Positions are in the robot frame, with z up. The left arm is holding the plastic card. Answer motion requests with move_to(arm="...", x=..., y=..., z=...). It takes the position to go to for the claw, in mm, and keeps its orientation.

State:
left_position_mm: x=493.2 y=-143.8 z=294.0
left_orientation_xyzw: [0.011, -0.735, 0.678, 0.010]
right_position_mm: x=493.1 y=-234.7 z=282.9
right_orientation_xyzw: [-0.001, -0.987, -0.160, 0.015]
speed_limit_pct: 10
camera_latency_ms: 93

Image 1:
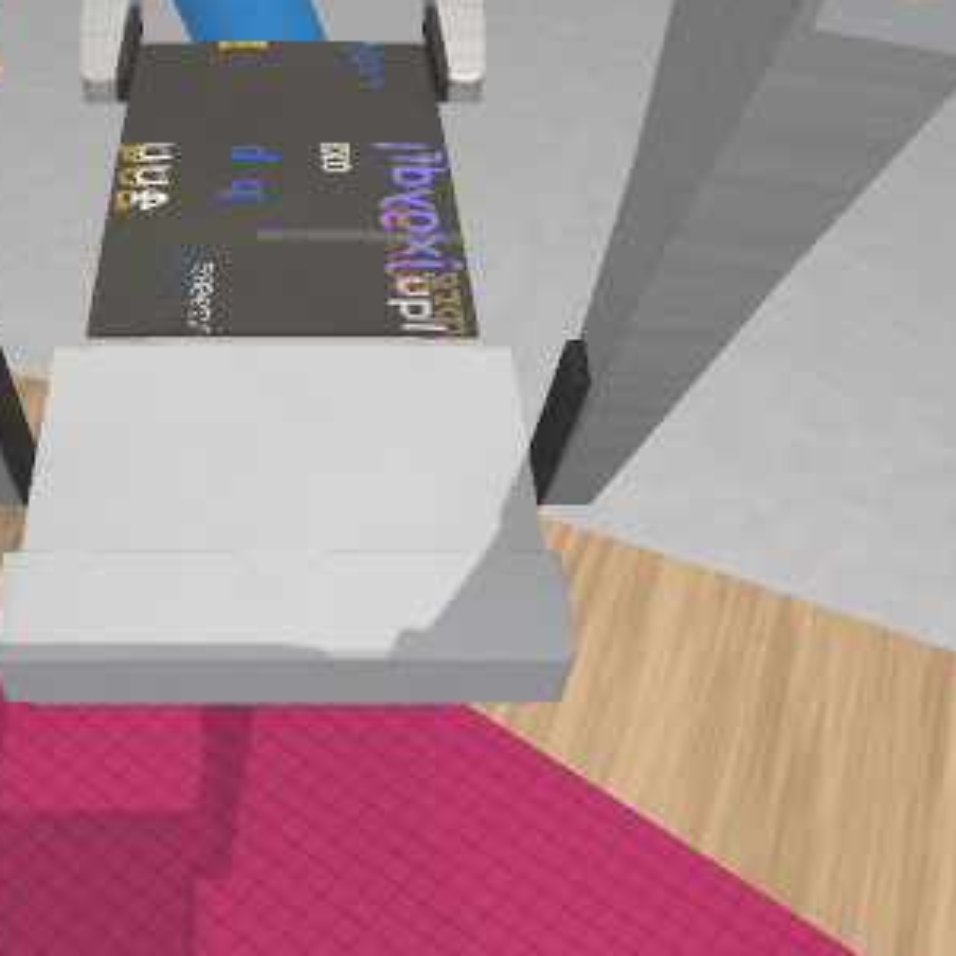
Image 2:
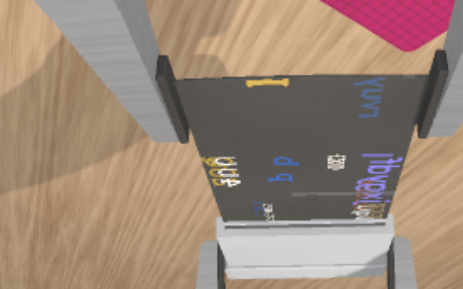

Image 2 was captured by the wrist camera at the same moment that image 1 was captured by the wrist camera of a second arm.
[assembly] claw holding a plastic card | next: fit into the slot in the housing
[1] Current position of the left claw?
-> x=493.2 y=-143.8 z=294.0
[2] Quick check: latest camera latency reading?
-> 93 ms
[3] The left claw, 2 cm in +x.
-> move_to(arm="left", x=513.2, y=-143.8, z=294.0)
